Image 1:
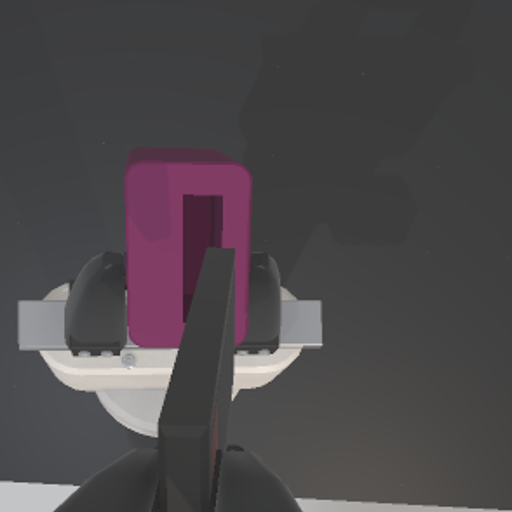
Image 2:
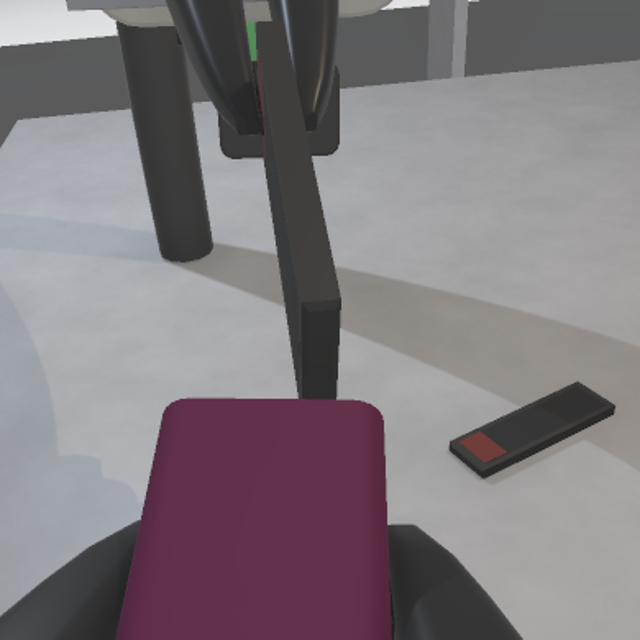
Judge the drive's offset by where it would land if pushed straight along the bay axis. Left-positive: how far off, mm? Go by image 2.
-2.4 mm
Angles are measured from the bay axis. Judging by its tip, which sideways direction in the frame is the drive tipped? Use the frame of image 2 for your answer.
Right
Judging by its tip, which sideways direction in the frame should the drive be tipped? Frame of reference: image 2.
Left
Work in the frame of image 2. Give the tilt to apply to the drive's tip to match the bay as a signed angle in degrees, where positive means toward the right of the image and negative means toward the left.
-9°
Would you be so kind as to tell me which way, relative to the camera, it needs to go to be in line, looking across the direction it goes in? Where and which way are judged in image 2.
Away from the camera
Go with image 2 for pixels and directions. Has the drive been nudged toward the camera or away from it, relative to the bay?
Toward it
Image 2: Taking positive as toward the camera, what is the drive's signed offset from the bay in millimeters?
+7.5 mm
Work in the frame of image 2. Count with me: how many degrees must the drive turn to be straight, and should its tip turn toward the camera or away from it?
4 degrees, toward the camera.
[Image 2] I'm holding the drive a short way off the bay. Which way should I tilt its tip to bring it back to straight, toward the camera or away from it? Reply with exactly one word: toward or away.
toward
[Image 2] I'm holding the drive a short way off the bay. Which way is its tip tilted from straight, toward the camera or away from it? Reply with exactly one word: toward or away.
away
